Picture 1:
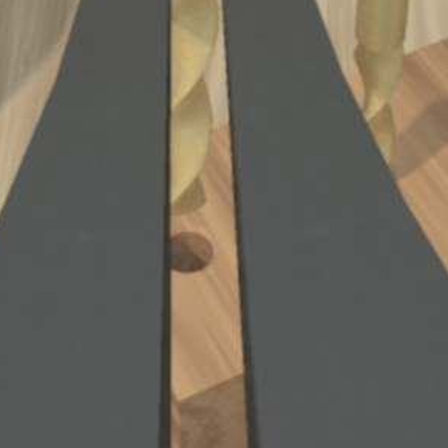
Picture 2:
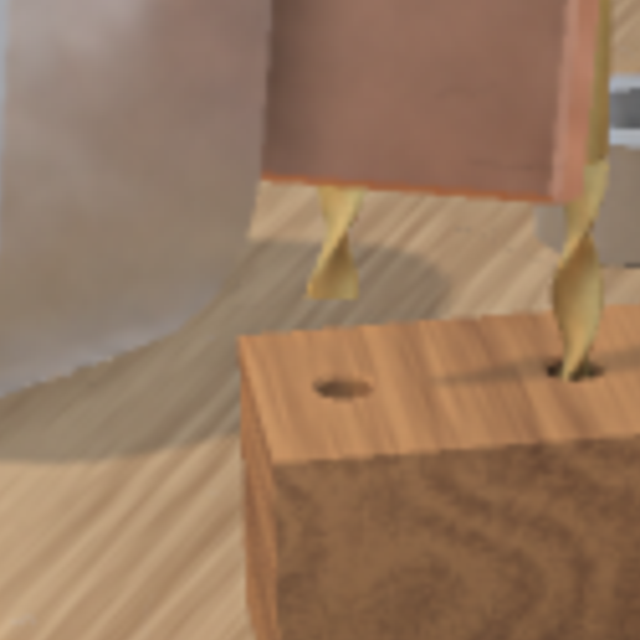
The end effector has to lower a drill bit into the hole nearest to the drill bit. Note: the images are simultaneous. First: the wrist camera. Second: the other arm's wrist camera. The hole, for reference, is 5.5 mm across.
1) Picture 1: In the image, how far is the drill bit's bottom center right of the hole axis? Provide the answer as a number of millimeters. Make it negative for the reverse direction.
0

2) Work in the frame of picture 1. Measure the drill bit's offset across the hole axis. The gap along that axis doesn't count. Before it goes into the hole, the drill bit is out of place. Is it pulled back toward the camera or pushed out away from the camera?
Pulled back

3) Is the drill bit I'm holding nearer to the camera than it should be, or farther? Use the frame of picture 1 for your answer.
It's nearer than it should be.

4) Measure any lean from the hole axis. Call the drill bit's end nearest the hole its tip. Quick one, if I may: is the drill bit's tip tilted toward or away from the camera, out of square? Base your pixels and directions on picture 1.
Toward

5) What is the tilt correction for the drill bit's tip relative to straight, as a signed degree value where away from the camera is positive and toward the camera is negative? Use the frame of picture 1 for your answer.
+5°

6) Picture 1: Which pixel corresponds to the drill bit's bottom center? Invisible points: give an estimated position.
(182, 206)

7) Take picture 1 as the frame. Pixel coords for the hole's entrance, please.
(187, 248)

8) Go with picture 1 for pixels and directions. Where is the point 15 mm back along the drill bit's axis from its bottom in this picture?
(187, 95)

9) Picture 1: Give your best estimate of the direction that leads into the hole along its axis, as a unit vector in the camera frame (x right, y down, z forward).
[0.04, 0.75, 0.67]

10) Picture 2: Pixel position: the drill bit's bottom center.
(332, 296)

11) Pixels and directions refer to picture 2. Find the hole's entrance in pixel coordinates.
(345, 385)

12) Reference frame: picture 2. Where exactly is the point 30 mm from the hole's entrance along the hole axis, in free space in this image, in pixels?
(341, 92)

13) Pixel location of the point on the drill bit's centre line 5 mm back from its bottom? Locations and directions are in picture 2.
(336, 246)

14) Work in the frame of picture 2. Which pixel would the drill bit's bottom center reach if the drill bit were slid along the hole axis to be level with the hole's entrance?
(333, 396)

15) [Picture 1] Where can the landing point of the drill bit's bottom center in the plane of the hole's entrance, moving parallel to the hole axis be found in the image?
(185, 269)
